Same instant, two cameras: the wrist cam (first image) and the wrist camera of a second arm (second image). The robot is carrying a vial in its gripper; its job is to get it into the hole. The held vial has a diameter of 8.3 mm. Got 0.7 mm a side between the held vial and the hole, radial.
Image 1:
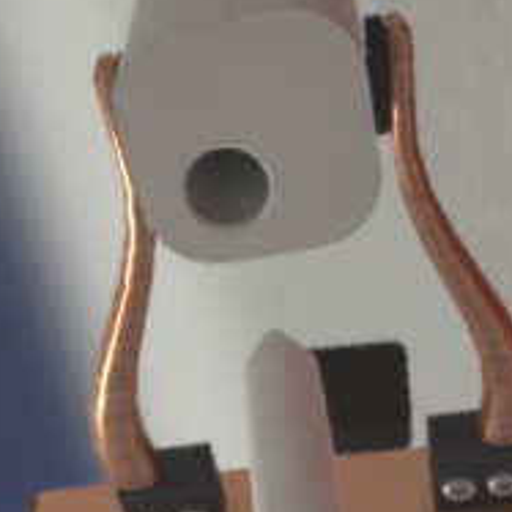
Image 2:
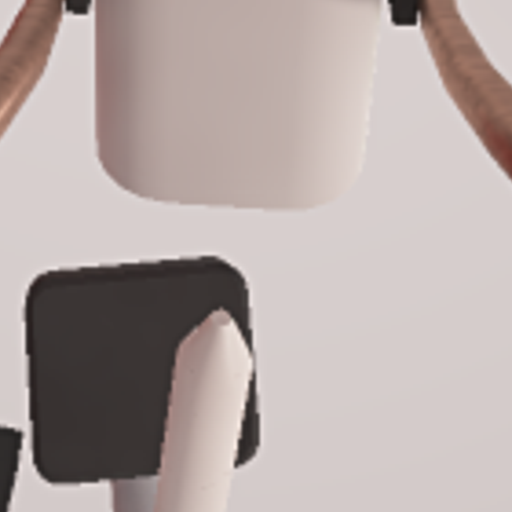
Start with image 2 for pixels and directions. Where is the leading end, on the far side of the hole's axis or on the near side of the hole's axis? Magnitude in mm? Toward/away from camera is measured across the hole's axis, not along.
Near side, 10 mm
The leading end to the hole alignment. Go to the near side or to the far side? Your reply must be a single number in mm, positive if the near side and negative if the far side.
-10
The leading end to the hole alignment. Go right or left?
Right
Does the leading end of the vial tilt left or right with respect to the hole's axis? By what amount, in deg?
Right, 4.1°
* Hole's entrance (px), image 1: x=227, y=189
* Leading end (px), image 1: x=274, y=336
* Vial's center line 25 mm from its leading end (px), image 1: x=294, y=479
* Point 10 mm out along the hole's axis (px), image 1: x=225, y=231
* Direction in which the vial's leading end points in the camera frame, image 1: [-0.09, -0.66, 0.74]
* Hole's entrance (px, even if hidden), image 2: x=265, y=139
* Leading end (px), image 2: x=221, y=318
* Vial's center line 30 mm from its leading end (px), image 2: x=194, y=482
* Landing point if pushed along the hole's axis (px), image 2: x=226, y=212
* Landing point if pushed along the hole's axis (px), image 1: x=274, y=260
